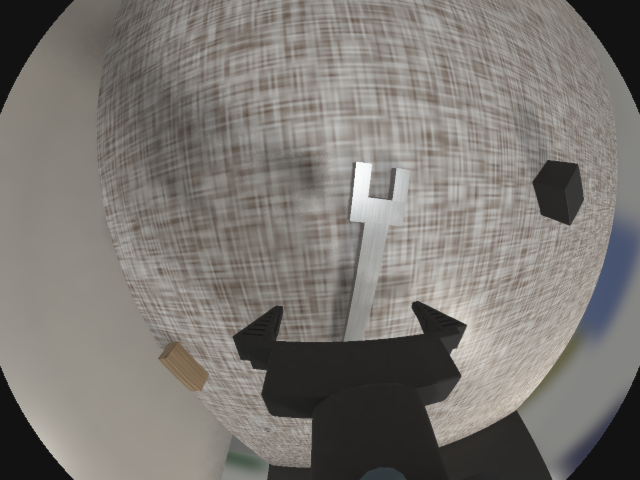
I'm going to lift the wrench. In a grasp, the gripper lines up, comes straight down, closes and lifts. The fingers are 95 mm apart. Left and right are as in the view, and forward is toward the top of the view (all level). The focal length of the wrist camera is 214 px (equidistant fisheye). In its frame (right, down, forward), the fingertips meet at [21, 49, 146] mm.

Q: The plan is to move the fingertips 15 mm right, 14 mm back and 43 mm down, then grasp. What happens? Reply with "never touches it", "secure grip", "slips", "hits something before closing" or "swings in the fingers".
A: secure grip
